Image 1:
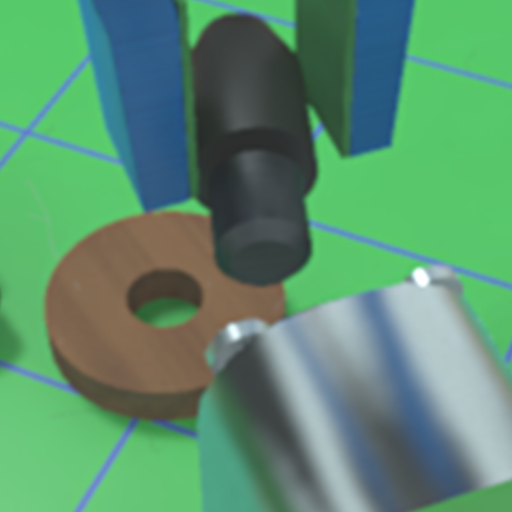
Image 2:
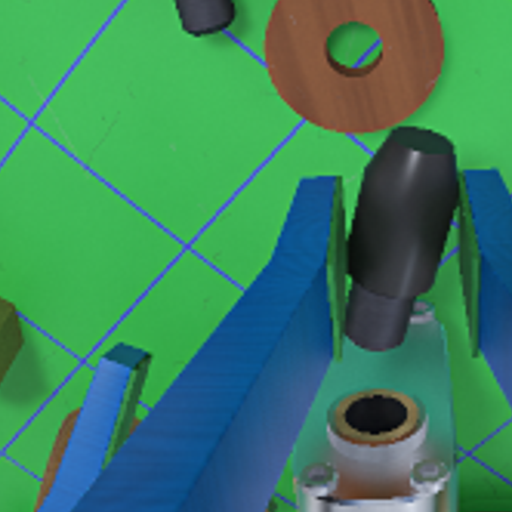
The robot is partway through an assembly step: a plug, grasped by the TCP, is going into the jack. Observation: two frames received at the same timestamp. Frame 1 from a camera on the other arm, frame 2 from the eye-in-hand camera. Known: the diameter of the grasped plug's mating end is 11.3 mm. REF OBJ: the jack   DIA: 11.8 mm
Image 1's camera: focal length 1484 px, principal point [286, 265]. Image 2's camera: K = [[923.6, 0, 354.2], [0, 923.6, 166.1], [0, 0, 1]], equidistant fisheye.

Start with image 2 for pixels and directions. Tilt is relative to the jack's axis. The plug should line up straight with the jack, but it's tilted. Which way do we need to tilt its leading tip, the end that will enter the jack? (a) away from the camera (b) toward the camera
b
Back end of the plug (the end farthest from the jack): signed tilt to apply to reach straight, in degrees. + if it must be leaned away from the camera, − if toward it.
2°
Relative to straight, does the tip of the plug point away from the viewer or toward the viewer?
away
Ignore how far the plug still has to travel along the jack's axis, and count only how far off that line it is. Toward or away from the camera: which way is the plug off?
Toward the camera
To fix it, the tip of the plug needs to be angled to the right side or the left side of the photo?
It needs to be angled to the right side.
